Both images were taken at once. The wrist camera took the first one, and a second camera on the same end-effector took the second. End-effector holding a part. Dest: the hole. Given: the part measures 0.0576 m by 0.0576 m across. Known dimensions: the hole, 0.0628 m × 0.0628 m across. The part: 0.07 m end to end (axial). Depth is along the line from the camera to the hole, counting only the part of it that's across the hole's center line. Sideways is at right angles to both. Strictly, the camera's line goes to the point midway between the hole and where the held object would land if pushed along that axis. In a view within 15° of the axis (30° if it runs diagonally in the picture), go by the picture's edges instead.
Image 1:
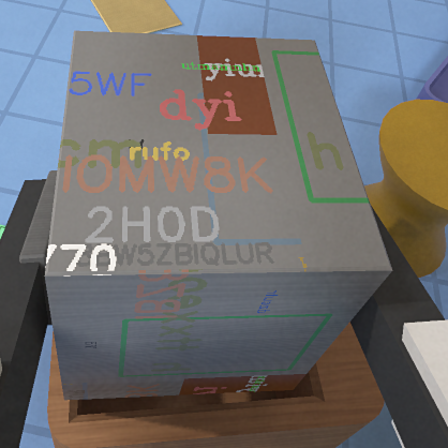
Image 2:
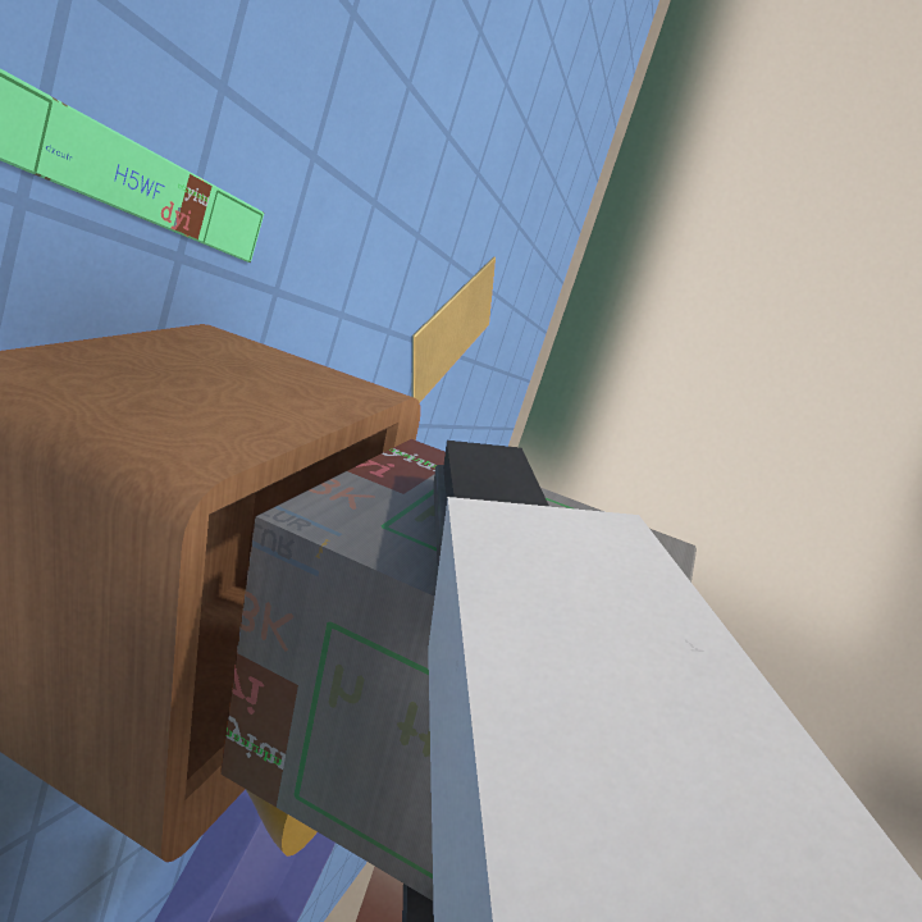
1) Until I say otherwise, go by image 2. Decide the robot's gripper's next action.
Shift the part 2.4 mm down in the image and 4.5 mm away from the camera. Then slide it straight in.

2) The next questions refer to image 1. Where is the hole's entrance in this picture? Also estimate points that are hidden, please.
[188, 283]

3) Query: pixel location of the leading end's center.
[175, 282]

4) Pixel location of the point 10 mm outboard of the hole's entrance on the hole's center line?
[192, 268]

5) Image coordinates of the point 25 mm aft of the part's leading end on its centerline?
[185, 240]

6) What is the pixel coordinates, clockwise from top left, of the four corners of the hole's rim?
[85, 194], [269, 190], [316, 393], [76, 413]

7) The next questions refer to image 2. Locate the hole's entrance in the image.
[304, 590]

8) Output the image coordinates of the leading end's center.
[324, 587]

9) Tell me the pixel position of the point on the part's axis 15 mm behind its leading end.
[383, 615]

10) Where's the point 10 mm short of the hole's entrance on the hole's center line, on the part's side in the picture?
[341, 607]

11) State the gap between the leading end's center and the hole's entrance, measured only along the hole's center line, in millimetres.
6.1

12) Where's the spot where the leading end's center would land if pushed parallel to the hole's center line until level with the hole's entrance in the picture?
[301, 576]

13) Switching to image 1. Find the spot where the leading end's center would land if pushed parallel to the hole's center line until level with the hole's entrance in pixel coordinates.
[173, 291]
